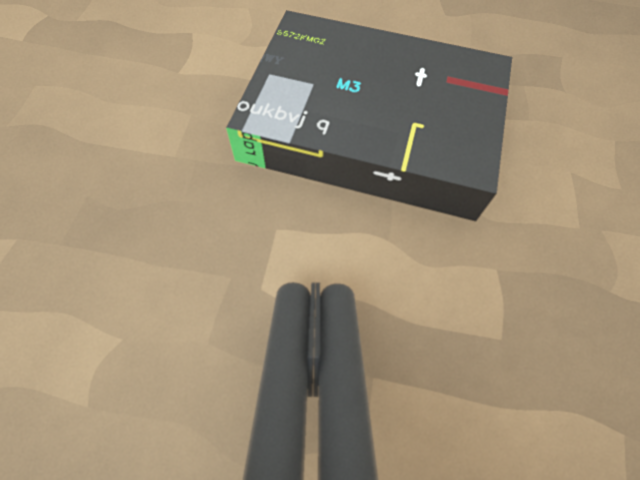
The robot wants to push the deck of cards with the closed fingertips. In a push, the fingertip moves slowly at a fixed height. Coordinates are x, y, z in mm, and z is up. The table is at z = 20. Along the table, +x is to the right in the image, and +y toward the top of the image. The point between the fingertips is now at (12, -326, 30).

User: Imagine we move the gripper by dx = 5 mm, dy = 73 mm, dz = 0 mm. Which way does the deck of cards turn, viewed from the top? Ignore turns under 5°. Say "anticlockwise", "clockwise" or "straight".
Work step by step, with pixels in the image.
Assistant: The push goes from (315, 299) to (330, 106).
In the image, it goes mostly up.
The center of mass is at (374, 108).
The push's line passes left of the center of mass.
Pushing up, left of the center of mass, turns it clockwise.
Answer: clockwise

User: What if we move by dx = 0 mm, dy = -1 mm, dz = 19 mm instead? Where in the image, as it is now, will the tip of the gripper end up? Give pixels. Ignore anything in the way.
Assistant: (315, 278)
